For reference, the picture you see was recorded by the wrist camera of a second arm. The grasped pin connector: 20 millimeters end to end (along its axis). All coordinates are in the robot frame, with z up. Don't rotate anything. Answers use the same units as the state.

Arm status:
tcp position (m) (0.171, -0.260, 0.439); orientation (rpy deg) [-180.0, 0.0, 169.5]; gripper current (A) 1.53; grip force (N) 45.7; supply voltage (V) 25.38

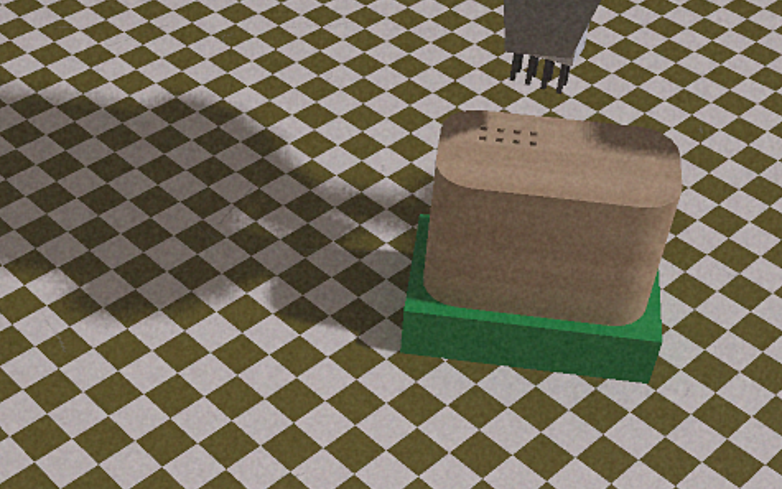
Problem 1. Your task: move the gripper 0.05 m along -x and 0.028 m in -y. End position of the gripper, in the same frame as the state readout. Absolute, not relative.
(0.121, -0.288, 0.439)
